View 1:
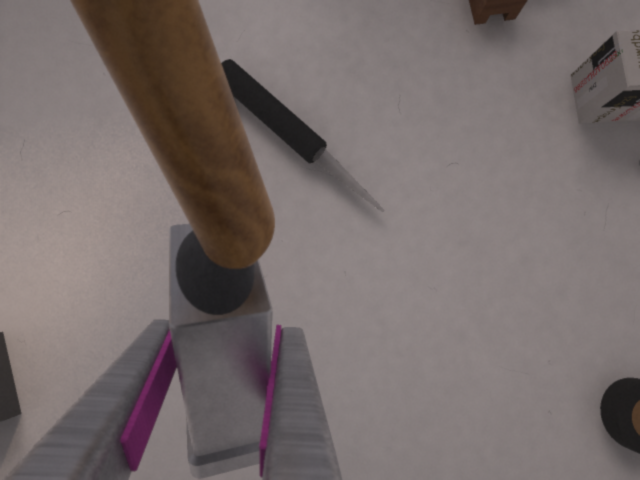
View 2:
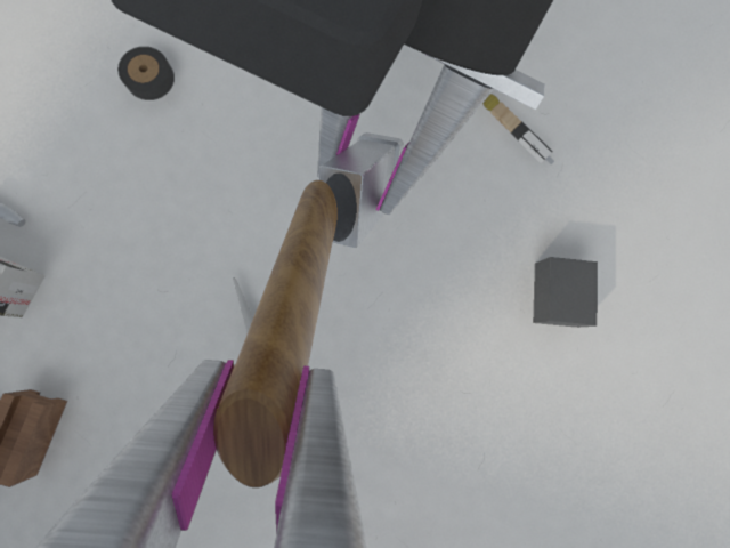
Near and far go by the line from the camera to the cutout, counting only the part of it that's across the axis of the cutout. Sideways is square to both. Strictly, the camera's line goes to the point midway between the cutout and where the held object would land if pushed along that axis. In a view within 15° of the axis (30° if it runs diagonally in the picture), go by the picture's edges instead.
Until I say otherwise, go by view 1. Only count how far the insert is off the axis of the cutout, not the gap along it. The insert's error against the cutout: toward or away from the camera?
Away
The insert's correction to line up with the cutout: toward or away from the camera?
Toward
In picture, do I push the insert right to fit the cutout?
No
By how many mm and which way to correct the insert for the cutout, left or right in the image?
5.3 mm left
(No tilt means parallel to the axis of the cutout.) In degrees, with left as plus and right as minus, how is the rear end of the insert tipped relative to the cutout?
+18°
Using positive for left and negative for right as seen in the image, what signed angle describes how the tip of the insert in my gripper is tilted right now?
-18°
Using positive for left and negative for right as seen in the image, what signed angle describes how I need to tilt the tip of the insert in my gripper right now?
18°
